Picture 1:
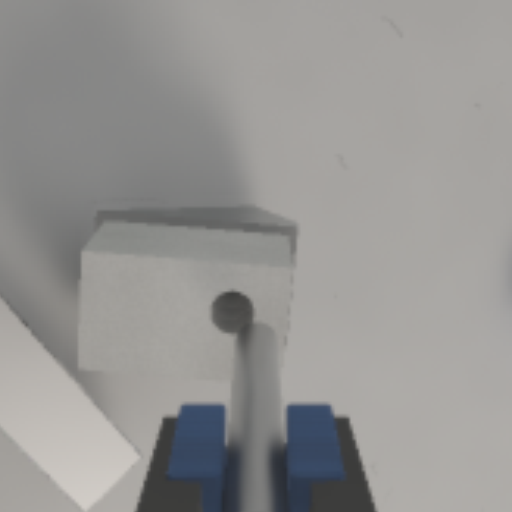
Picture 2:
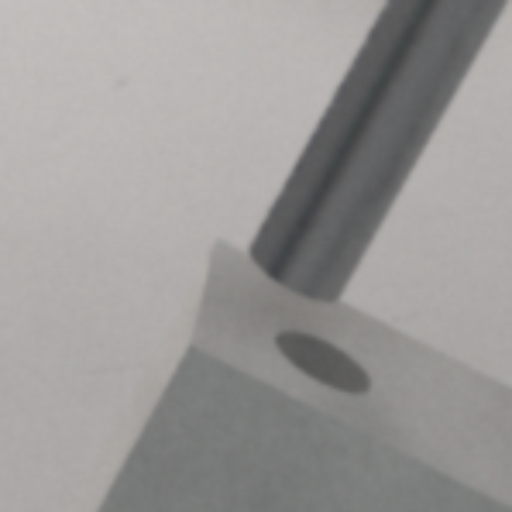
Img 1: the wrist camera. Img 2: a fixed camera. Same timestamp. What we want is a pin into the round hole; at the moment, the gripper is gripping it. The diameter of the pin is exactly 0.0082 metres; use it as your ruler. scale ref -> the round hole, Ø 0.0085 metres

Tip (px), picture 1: (256, 342)
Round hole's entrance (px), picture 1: (232, 312)
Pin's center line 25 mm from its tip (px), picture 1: (256, 388)
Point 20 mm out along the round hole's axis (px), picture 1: (229, 346)
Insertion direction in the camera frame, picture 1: [0.00, -0.31, 0.95]
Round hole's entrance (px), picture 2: (323, 362)
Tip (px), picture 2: (295, 271)
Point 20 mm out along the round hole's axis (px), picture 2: (443, 150)
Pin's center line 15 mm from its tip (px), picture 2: (383, 113)
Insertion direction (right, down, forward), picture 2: [-0.48, 0.81, 0.34]
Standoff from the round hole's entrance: 4.1 mm
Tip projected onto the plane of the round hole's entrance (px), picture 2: (271, 313)
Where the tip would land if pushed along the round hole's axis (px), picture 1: (256, 336)
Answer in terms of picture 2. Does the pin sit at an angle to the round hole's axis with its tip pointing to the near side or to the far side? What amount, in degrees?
1° to the far side
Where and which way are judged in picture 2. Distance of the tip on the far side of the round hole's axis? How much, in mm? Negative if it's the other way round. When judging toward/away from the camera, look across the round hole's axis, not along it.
3.7
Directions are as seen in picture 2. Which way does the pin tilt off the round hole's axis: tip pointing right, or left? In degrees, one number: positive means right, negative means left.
0
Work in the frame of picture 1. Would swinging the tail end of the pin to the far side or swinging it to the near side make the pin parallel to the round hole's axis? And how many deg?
1° to the far side
